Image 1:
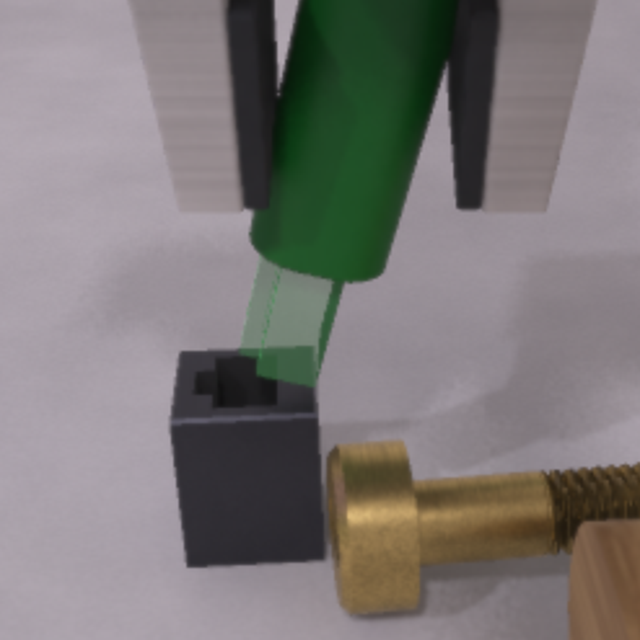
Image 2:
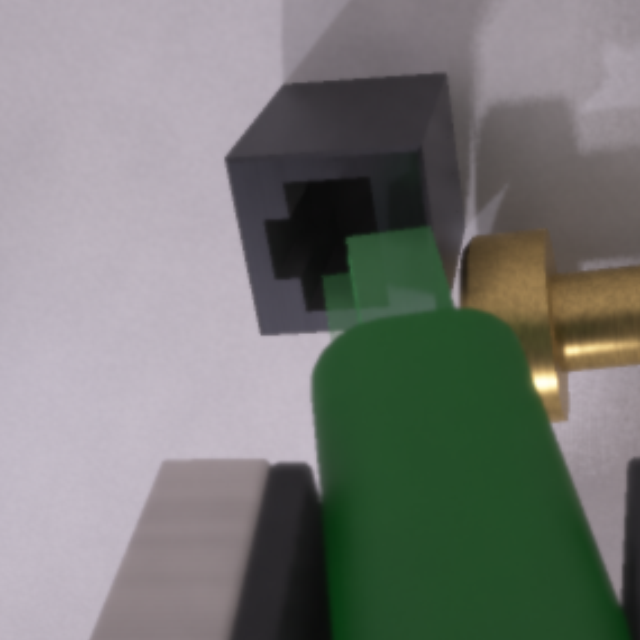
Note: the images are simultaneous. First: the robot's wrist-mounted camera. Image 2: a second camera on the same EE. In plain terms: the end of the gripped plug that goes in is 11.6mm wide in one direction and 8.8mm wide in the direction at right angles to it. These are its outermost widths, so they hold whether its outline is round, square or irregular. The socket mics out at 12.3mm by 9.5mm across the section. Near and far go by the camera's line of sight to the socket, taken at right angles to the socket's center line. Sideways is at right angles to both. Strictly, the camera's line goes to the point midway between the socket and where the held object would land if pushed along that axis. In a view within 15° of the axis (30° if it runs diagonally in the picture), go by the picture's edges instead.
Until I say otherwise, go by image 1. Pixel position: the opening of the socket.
[245, 380]
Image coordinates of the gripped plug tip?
[288, 353]
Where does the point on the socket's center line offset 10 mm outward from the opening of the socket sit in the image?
[238, 301]
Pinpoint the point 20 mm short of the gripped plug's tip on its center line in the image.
[329, 195]
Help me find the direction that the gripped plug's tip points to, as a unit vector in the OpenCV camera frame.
[-0.24, 0.75, 0.62]
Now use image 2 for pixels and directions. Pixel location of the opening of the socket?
[337, 246]
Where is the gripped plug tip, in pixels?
[393, 290]
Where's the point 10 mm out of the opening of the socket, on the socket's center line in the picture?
[311, 304]
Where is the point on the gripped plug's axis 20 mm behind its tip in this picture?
[431, 459]
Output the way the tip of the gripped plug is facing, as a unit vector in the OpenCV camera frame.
[-0.24, -0.44, 0.86]
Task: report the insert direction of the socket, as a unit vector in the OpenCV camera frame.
[0.02, -0.36, 0.93]
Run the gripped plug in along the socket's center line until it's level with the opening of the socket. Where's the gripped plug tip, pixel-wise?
[401, 265]
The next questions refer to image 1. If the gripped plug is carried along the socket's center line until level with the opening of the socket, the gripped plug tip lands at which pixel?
[290, 388]
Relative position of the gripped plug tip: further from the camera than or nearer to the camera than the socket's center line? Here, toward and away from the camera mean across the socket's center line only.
Nearer
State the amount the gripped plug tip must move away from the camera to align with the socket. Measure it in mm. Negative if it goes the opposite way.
2.4
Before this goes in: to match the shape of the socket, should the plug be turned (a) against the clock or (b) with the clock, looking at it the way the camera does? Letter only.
a
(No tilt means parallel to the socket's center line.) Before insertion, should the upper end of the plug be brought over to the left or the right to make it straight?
left
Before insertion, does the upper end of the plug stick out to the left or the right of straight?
right
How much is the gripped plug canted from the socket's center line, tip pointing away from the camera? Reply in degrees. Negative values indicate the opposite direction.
8
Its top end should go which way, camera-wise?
Away from the camera.
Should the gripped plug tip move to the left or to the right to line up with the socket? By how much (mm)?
5.1 mm left
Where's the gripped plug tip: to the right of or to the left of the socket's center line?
Right
